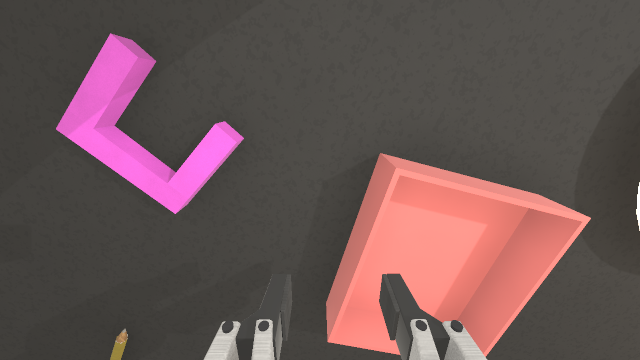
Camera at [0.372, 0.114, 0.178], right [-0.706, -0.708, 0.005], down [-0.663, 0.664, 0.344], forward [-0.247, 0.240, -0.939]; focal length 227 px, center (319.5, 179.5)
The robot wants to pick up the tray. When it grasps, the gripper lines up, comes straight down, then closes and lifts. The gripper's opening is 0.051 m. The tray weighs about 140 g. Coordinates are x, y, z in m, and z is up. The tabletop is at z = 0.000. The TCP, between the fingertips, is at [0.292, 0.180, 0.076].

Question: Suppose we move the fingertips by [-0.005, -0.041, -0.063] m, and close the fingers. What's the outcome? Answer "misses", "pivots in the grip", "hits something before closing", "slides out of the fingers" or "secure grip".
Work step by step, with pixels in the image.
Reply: Open fingertips: [340, 200] and [403, 200]
Their height above the table: 0.013 m
Way in: clear.
The fingers overlap it by 0.027 m from their tips.
Width at the pads: 0.008 m
Once gripped, the pads press on it head-on.
Weight: about 140 g
Center of mass: [428, 263], 0.084 m horizontally from the middle of where it's gripped
The pads can hold that.
Answer: secure grip
